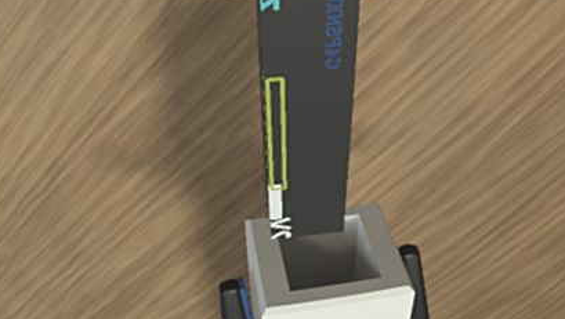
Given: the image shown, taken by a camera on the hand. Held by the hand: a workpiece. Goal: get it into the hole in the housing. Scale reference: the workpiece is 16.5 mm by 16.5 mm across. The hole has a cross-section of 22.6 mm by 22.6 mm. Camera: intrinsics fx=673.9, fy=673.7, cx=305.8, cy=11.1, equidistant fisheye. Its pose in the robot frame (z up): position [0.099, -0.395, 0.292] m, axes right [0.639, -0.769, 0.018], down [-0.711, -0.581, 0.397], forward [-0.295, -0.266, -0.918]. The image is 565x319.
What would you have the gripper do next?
Tilt the workpiece's tail end 7° away from the camera, pivoting on its tip. Turn it 3° counterclockwise, as seen from its tail end. Shift the workpiece 6 mm right. Then slide it straight in.

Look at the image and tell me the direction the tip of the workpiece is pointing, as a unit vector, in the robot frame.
[-0.76, -0.62, -0.20]

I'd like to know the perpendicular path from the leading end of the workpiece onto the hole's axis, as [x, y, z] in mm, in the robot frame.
[3.8, -4.5, -0.7]

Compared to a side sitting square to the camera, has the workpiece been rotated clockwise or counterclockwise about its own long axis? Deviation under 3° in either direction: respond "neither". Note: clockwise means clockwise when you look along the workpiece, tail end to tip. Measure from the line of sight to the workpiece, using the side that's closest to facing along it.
counterclockwise
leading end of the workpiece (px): (303, 208)
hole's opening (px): (326, 251)
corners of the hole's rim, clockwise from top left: (275, 225), (358, 214), (381, 277), (289, 291)
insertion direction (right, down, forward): [0.00, 0.88, 0.47]
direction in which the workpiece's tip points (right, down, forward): [-0.01, 0.82, 0.57]
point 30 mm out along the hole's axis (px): (329, 162)
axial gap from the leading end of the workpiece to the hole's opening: 16 mm
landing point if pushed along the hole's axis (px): (303, 253)
